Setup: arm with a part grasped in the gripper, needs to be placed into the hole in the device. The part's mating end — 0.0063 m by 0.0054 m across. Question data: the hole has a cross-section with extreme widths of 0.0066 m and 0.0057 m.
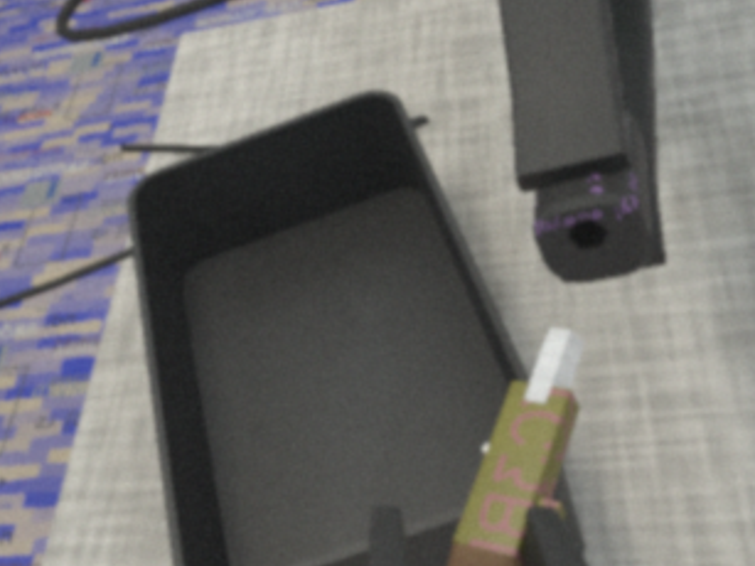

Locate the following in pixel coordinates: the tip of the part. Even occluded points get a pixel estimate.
(565, 339)
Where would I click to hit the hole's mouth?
(587, 234)
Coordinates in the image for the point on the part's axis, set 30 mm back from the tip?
(504, 514)
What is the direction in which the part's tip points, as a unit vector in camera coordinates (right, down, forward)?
[0.43, -0.71, 0.55]
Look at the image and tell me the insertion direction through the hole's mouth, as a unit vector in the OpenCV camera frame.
[0.24, -0.53, 0.81]
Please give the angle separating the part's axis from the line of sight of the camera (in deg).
58°
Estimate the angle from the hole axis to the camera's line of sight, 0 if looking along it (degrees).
36°
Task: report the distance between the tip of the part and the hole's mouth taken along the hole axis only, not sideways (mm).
19.2 mm
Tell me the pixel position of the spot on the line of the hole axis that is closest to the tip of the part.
(587, 310)
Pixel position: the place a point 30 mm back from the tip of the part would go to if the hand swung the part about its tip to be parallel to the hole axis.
(561, 491)
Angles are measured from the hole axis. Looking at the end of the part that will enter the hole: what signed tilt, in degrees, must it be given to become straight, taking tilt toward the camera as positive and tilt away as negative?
-16°
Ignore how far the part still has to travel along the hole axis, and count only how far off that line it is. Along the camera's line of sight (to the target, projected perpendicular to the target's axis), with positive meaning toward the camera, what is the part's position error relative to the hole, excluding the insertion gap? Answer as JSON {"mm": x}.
{"mm": -5.9}
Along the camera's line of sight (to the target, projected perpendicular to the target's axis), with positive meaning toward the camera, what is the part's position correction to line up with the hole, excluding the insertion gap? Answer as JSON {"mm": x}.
{"mm": 5.9}
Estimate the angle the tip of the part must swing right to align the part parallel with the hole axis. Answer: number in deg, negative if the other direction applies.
-15
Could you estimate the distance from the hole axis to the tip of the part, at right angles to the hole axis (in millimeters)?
6.7 mm
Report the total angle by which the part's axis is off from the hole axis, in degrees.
22°
